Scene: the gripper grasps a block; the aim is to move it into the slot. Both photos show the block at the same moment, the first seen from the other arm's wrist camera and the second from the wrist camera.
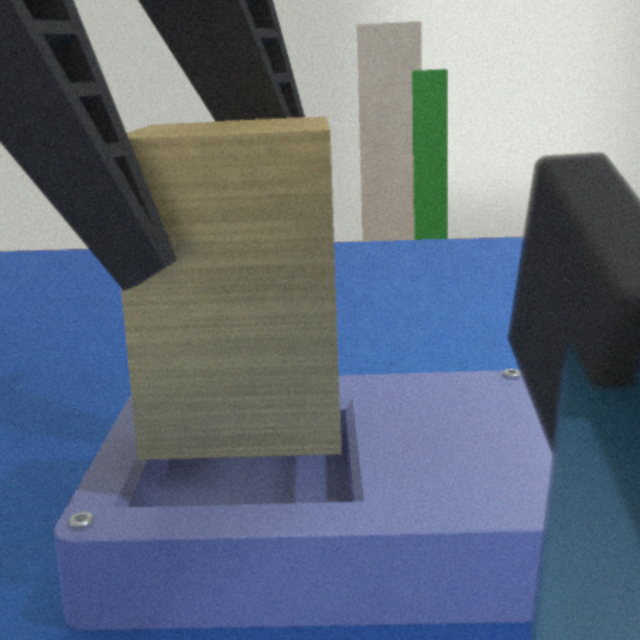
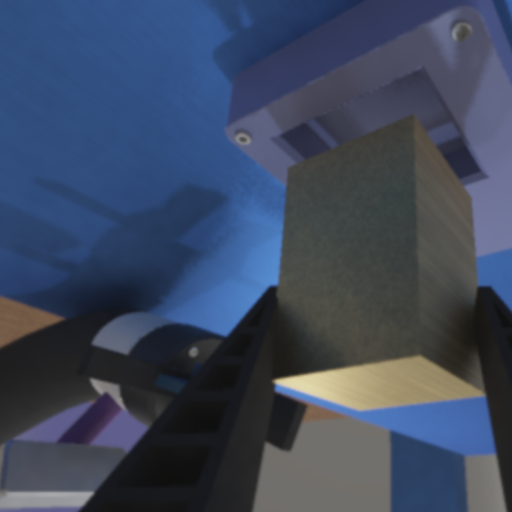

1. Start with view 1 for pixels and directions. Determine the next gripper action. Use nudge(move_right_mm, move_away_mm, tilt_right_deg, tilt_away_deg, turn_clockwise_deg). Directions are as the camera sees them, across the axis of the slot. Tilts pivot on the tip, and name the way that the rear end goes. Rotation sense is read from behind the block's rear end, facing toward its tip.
nudge(-0.3, 1.0, 0, 0, 0)
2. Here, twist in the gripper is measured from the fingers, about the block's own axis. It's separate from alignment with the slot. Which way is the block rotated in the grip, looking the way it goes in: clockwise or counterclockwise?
counterclockwise
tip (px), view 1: (247, 414)
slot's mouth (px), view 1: (248, 446)
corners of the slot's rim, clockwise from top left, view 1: (166, 407), (345, 402), (354, 496), (124, 502)
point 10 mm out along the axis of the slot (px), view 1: (245, 407)
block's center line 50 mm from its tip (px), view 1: (234, 205)
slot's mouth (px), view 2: (385, 159)
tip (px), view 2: (383, 182)
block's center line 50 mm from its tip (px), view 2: (383, 328)
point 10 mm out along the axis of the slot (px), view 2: (385, 184)
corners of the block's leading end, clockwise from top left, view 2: (288, 167), (413, 113), (471, 197), (362, 232)
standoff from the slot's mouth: 8.8 mm
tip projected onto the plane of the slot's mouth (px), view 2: (383, 160)
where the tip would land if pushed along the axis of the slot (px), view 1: (249, 448)
